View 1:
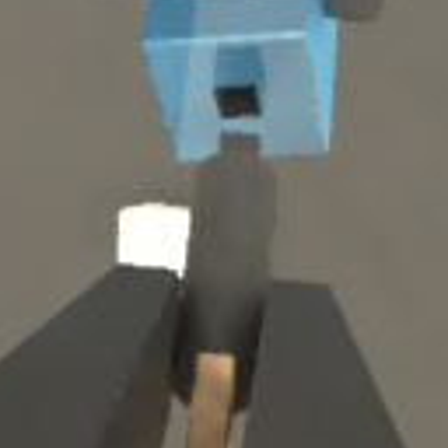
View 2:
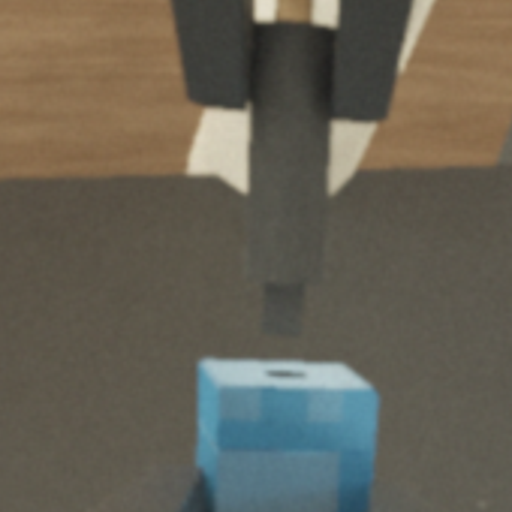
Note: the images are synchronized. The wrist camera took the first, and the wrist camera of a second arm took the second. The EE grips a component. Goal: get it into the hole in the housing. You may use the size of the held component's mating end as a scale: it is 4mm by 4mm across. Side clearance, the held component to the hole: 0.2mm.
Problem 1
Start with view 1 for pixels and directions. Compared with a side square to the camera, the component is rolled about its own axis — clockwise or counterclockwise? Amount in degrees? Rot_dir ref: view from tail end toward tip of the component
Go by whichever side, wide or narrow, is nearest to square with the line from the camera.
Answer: Unclear from this view: probably between 6.0° clockwise and 22.0° counterclockwise. I'd look again from closer, or from another side.
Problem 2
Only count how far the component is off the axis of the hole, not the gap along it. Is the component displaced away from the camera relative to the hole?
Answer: Yes
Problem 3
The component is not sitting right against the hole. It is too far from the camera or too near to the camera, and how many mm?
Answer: Too far from the camera, by 1.9 mm.
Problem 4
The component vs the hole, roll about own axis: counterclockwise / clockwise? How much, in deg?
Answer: Can't tell exactly from this view: probably between 35.0° clockwise and 7.0° clockwise. I'd look again from closer, or from another side.
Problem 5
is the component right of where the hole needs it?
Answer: yes
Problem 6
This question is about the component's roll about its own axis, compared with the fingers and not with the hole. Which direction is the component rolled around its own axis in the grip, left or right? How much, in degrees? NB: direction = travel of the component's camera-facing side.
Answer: Unclear from this view: probably between 7.0° left and 21.0° right. I'd look again from closer, or from another side.
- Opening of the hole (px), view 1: (237, 102)
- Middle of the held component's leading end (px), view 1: (240, 145)
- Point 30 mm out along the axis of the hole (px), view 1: (211, 344)
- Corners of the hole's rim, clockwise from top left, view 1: (212, 87), (255, 84), (262, 116), (220, 119)
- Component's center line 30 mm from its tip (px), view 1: (214, 392)
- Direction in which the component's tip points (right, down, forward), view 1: [0.04, -0.87, 0.48]
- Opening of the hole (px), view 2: (285, 374)
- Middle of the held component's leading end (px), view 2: (282, 333)
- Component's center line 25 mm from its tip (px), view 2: (292, 71)
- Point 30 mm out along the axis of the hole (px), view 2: (298, 58)
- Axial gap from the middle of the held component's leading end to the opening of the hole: 3.9 mm
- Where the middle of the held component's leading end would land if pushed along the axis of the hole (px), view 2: (280, 370)
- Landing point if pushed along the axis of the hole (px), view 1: (243, 117)
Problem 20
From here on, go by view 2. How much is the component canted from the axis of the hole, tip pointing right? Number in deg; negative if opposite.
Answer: 0.0
